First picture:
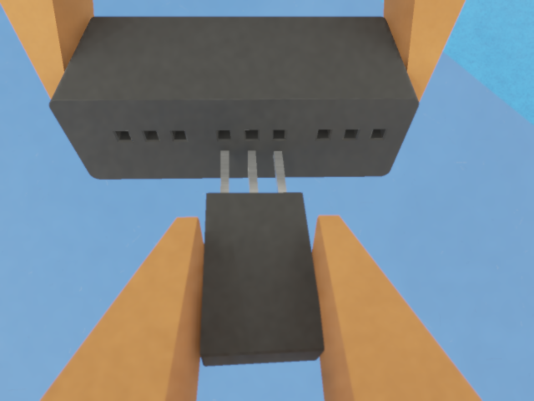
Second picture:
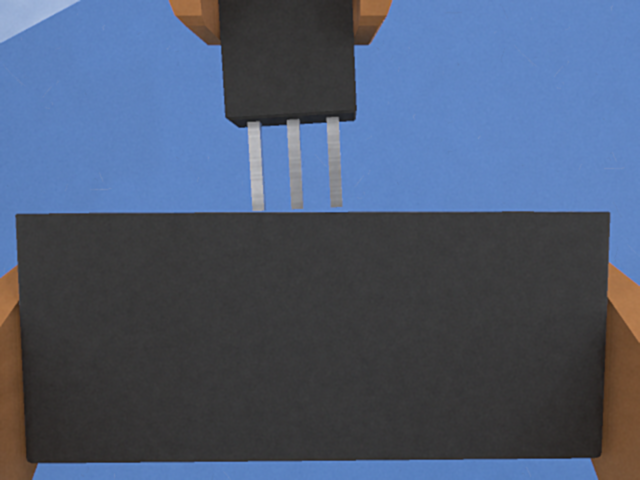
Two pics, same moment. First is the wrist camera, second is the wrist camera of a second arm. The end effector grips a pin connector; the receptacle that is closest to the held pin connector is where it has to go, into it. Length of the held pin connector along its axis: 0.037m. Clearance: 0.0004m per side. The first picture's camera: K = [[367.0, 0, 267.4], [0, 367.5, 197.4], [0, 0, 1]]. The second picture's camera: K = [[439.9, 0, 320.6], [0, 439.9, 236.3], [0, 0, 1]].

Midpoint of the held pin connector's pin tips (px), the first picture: (251, 153)
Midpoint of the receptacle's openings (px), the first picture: (251, 135)
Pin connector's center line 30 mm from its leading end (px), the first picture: (259, 306)
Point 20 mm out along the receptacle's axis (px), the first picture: (251, 229)
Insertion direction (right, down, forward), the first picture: [-0.02, -0.81, 0.58]
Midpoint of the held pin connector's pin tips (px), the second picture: (297, 209)
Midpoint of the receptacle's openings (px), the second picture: (295, 212)
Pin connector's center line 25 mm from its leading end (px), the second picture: (288, 12)
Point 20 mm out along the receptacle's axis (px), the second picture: (293, 42)
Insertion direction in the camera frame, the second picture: [0.00, 1.00, 0.06]
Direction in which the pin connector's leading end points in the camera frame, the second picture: [0.05, 1.00, 0.06]
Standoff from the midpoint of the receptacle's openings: 0.4 mm
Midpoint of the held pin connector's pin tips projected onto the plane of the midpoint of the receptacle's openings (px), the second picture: (297, 212)
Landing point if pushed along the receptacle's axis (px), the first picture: (251, 152)
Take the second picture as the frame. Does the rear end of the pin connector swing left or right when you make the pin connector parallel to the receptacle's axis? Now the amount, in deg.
Right, 3°
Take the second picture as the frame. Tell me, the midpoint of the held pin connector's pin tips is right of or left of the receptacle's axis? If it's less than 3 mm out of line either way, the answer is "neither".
neither
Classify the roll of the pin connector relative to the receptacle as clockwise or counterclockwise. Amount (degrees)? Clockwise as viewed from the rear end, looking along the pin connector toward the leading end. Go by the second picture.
Clockwise, 4°
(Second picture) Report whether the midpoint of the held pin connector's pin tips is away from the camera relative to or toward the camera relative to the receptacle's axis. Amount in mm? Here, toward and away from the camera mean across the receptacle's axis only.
Away, 4.4 mm
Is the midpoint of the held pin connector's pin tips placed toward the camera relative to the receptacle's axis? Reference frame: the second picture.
No
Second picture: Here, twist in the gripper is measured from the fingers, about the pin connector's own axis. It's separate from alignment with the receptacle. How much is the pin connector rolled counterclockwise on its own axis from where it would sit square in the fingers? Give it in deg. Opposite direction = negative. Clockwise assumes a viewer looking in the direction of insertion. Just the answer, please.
-4
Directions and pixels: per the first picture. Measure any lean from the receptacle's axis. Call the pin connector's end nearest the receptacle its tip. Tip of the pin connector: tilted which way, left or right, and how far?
3° to the left
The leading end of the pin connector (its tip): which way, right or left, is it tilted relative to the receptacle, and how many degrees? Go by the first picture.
Left, 3°
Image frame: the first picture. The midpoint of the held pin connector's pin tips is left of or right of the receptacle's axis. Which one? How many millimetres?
Left, 0.1 mm
